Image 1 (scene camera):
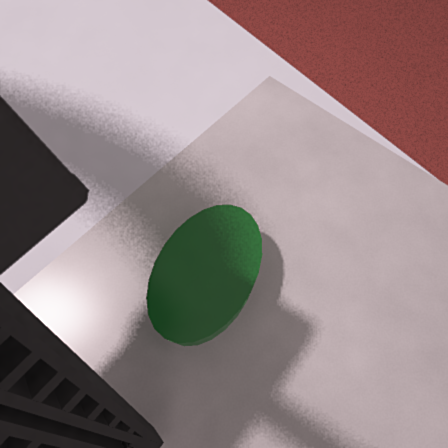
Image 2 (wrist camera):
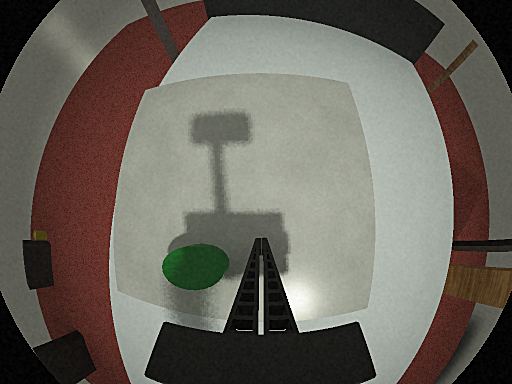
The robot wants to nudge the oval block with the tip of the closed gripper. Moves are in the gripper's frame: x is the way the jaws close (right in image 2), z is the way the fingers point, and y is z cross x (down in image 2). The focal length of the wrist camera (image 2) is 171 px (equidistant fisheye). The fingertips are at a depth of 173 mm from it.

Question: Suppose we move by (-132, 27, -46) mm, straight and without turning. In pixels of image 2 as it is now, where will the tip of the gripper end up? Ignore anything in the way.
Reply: (142, 276)

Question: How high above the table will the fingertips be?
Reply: 34 mm

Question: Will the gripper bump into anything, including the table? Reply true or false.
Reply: true
